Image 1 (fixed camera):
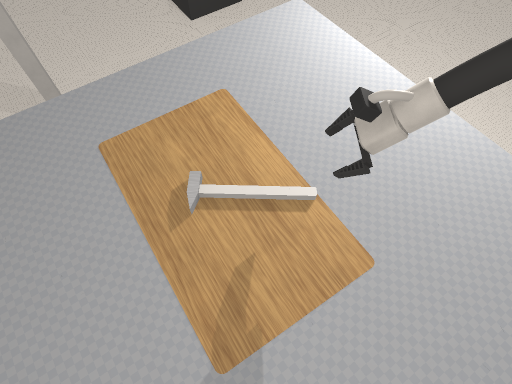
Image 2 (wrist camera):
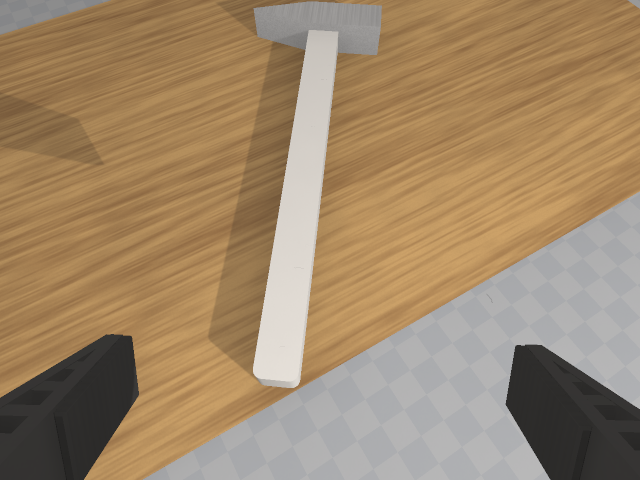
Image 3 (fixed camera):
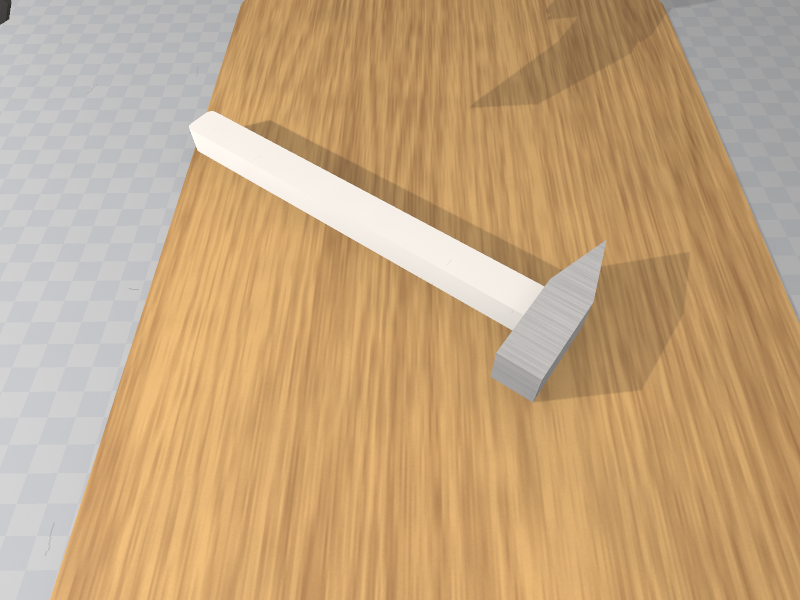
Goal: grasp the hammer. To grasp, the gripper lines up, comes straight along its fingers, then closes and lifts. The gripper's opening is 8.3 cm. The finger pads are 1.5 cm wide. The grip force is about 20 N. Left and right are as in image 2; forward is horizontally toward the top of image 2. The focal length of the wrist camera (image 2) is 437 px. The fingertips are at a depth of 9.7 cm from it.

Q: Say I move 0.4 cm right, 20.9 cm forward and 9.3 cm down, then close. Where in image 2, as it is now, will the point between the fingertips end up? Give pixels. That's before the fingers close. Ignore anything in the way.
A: [327, 62]

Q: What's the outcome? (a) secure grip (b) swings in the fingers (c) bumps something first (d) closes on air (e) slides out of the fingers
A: a

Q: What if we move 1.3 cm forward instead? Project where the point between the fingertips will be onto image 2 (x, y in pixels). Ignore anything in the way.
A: [321, 313]

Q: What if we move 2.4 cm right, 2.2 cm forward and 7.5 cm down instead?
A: [380, 352]
